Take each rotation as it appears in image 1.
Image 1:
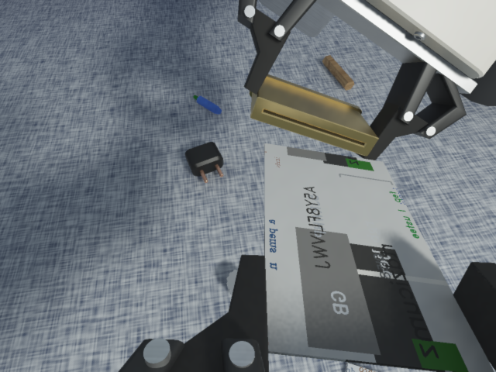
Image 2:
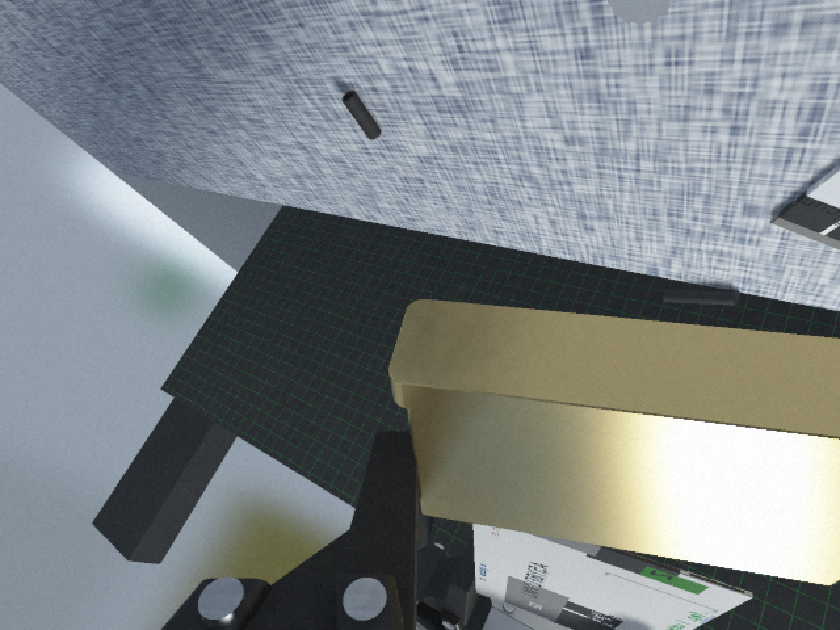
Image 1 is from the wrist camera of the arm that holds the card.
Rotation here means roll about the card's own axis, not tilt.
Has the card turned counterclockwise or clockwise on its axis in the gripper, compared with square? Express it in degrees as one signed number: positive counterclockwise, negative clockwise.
-8

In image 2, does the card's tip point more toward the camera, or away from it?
toward

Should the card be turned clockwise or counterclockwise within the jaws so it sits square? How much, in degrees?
counterclockwise, 8 degrees
